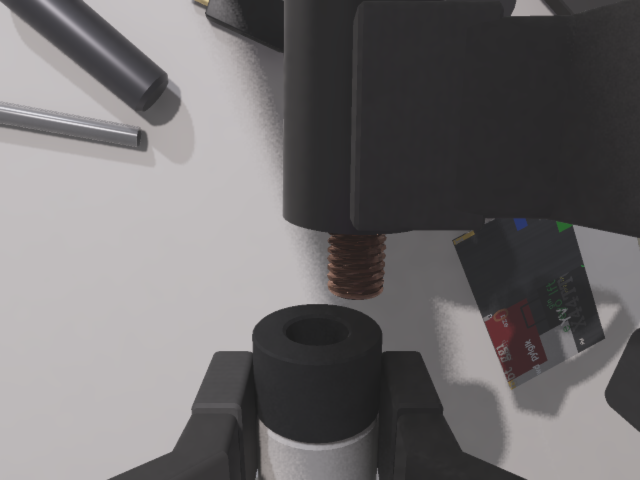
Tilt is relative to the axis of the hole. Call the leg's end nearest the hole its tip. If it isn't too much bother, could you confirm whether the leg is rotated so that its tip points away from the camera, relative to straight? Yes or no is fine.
Yes
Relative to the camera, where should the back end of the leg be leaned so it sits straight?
Away from the camera
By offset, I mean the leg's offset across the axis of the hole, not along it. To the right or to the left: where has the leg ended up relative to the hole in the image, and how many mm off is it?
To the right, 6.7 mm
